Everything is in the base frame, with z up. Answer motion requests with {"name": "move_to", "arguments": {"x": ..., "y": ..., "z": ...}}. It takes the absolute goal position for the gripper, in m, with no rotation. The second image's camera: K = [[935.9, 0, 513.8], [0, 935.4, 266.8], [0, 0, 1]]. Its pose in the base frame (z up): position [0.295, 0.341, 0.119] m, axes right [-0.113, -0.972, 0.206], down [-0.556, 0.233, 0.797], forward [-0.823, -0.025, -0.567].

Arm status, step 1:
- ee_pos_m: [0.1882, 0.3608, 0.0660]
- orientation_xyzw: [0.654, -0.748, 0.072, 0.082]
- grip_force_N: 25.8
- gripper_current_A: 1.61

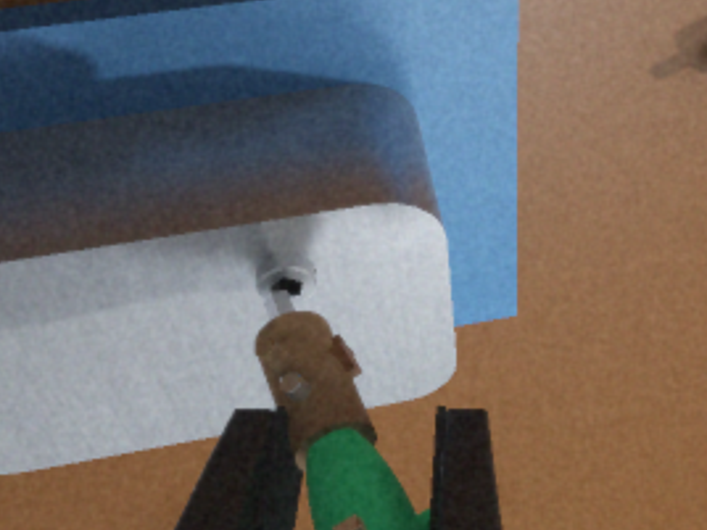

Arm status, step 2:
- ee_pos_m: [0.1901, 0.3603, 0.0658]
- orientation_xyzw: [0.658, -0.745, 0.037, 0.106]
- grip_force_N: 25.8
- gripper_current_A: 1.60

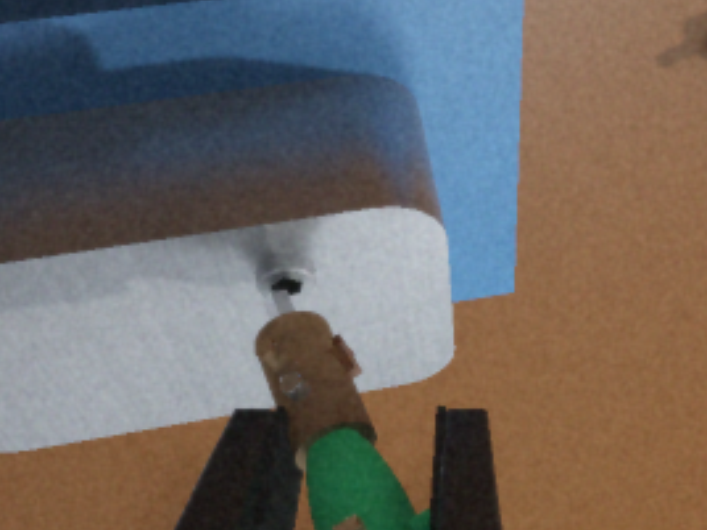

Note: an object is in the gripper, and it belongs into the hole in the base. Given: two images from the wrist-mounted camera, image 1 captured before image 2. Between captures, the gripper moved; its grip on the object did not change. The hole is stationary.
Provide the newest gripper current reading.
1.60 A

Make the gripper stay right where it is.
{"name": "move_to", "arguments": {"x": 0.1901, "y": 0.3603, "z": 0.0658}}

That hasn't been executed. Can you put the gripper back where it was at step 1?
{"name": "move_to", "arguments": {"x": 0.1882, "y": 0.3608, "z": 0.0660}}
